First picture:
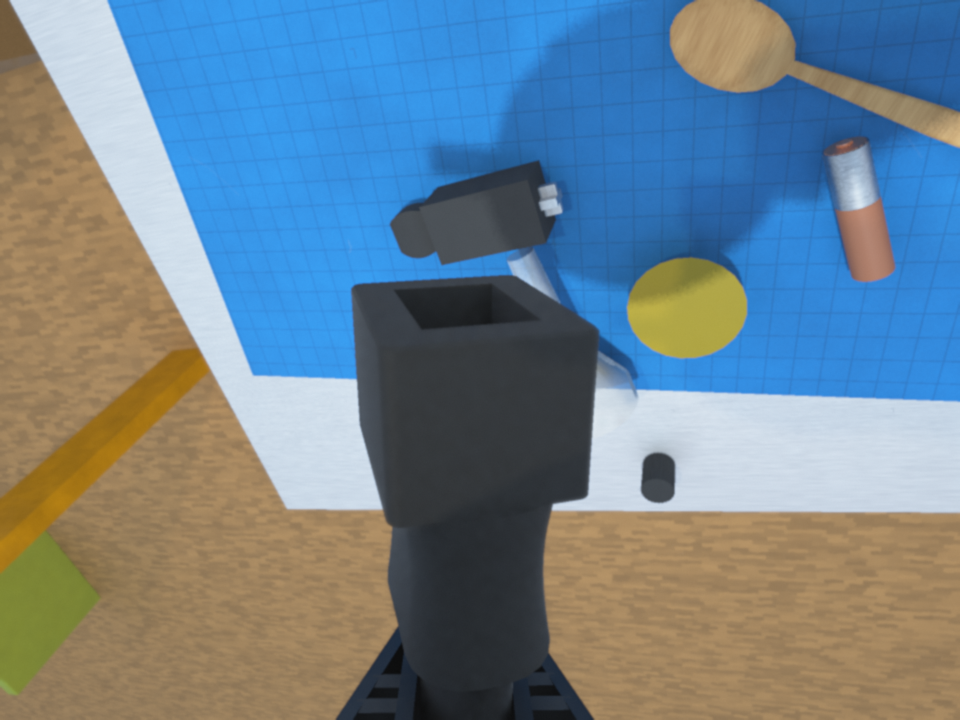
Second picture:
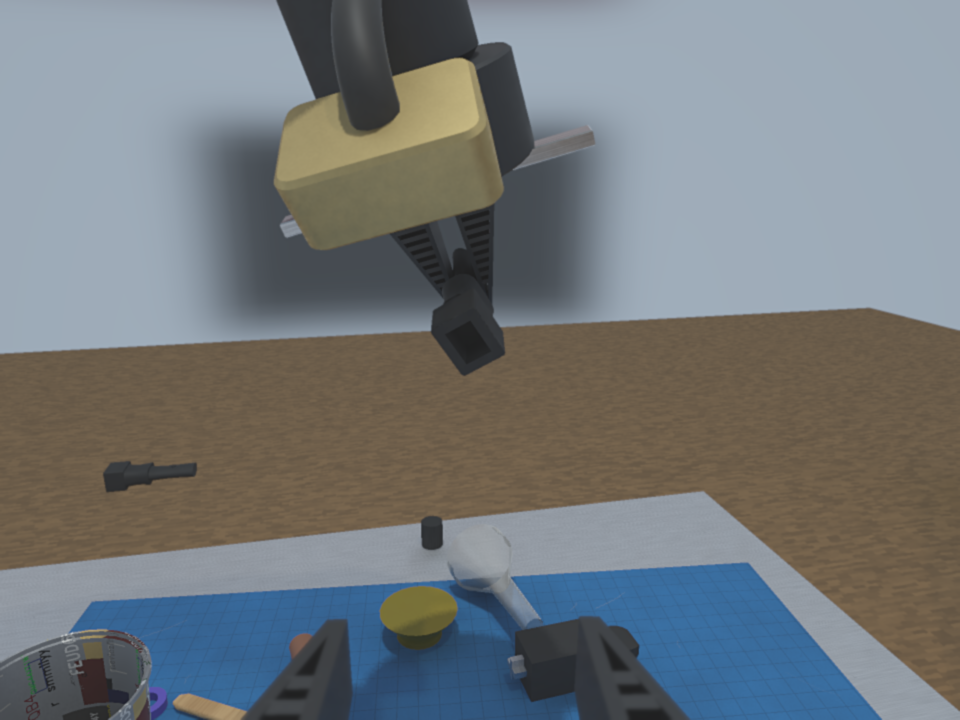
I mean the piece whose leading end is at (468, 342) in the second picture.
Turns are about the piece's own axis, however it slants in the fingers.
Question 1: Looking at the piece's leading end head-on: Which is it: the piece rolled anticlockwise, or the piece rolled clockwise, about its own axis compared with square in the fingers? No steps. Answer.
anticlockwise
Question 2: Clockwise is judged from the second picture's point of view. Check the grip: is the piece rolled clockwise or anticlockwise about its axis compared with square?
anticlockwise
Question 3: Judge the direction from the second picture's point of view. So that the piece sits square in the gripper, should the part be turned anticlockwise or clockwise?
clockwise
